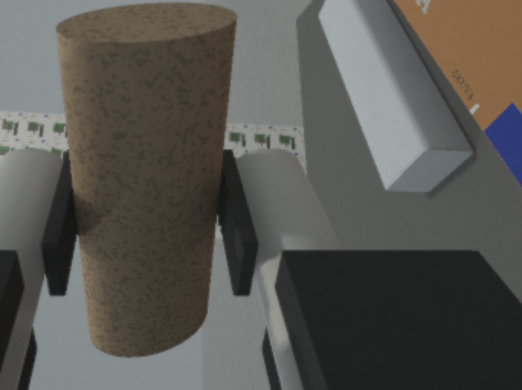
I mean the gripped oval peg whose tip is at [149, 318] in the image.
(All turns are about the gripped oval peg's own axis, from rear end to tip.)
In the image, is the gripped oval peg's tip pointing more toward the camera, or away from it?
Away

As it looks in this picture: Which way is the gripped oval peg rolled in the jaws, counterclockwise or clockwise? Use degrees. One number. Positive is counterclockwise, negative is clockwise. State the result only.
+17

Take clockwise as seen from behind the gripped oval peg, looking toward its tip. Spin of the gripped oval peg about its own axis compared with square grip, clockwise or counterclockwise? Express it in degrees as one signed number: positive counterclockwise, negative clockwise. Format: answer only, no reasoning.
+17

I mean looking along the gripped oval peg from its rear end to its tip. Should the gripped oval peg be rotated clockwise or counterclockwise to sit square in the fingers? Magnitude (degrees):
Clockwise, 17 degrees
